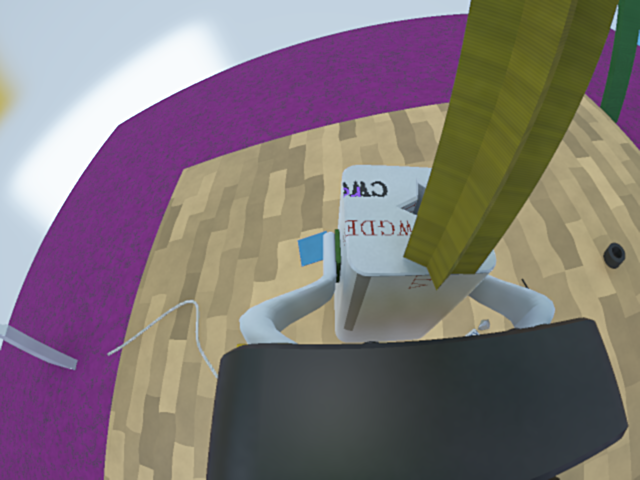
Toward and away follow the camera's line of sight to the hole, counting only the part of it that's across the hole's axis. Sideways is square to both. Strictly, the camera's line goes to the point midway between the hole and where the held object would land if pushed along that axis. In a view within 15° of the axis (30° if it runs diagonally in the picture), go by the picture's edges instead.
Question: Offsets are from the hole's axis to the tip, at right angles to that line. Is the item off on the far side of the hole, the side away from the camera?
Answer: No
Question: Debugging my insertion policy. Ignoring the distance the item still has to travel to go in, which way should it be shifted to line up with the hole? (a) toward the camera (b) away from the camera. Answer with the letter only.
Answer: b
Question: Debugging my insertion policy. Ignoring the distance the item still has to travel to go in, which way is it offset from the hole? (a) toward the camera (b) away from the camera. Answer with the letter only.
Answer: a
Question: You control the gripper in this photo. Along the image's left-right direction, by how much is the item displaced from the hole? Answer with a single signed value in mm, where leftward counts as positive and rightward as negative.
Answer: -7 mm
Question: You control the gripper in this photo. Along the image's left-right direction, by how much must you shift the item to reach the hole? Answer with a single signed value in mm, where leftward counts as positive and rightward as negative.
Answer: +7 mm
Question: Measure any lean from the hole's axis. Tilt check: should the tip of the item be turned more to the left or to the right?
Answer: left
